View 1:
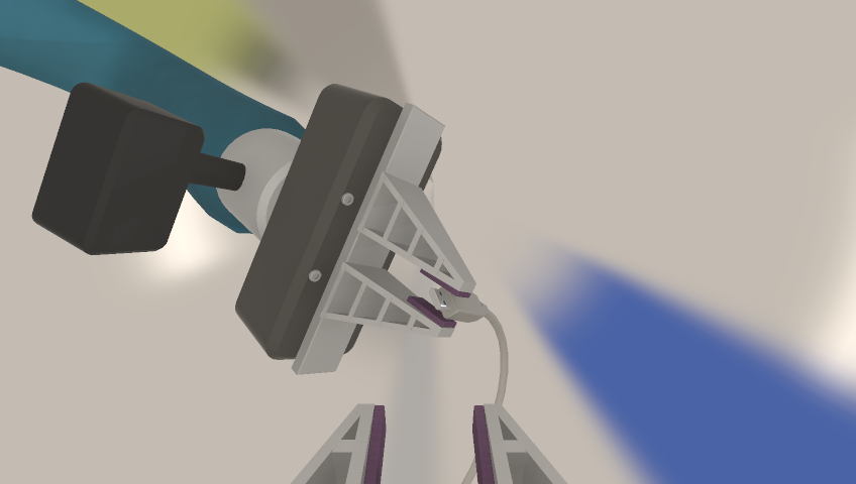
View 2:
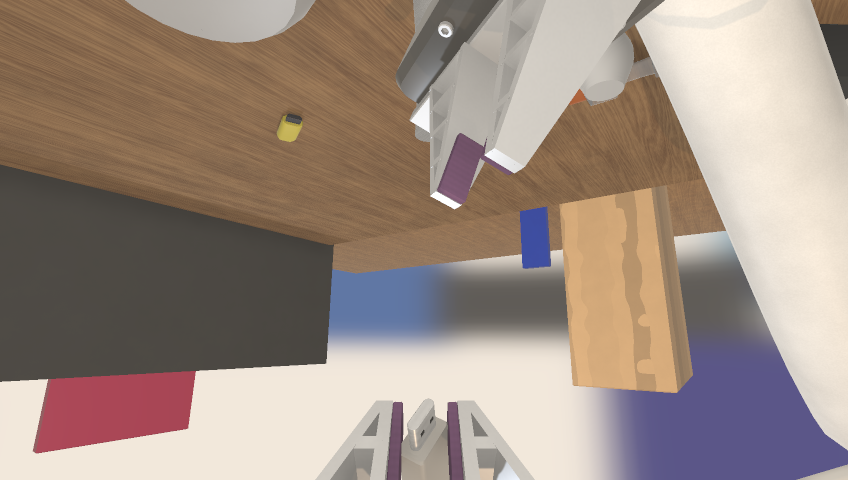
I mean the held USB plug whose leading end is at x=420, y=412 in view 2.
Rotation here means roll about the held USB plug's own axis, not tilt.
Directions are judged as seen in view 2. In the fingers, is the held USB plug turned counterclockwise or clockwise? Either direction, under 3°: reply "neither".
Clockwise
